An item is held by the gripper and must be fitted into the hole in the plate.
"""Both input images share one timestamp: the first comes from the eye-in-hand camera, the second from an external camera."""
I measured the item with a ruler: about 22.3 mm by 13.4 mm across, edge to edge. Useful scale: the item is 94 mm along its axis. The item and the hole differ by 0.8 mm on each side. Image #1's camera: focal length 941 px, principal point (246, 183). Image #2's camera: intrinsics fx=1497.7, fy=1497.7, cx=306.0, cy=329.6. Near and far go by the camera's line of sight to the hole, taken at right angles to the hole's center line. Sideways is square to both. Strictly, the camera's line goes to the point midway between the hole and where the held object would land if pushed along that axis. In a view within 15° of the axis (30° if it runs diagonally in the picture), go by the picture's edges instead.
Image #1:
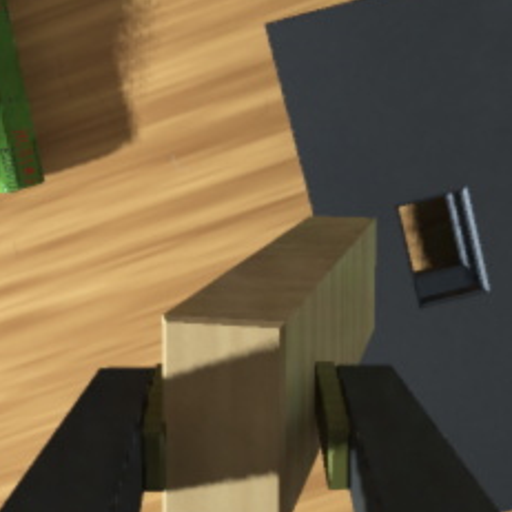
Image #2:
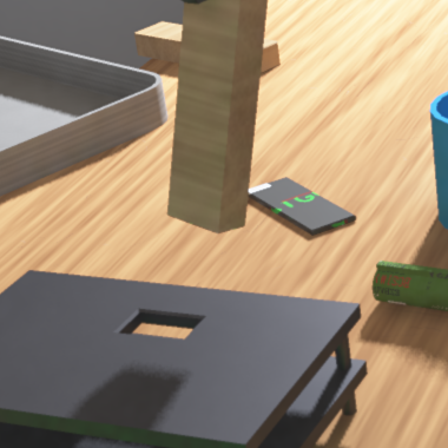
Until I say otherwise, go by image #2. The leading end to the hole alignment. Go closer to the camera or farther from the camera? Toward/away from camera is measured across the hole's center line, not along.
Closer
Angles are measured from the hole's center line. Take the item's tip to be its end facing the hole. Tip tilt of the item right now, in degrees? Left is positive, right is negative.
+13.8°
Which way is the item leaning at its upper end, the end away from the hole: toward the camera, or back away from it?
Back away from it
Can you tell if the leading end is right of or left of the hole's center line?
Right
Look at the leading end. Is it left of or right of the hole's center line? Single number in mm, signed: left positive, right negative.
-20
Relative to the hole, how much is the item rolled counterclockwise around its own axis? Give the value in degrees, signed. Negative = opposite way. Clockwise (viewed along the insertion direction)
-14.2
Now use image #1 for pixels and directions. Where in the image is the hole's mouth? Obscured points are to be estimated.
(442, 249)
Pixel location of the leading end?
(342, 271)
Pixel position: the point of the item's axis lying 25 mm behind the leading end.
(322, 295)
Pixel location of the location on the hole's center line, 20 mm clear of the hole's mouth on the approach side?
(462, 273)
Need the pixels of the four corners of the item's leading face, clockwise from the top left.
(312, 218), (373, 220), (371, 324), (311, 321)
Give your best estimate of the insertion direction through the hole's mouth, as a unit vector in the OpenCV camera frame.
[0.00, -0.18, 0.98]
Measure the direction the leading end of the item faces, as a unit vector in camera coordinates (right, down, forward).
[0.23, -0.08, 0.97]
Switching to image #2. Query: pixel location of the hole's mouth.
(159, 324)
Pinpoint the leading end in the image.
(205, 221)
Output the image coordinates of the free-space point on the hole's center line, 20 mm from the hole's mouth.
(149, 268)
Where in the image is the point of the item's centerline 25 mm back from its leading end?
(212, 147)
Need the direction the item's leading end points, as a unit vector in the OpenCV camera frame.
[-0.11, 0.92, 0.36]
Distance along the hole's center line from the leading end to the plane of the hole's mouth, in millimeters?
26 mm
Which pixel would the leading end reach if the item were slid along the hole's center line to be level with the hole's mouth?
(217, 292)
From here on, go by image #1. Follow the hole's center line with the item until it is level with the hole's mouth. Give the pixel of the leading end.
(330, 240)
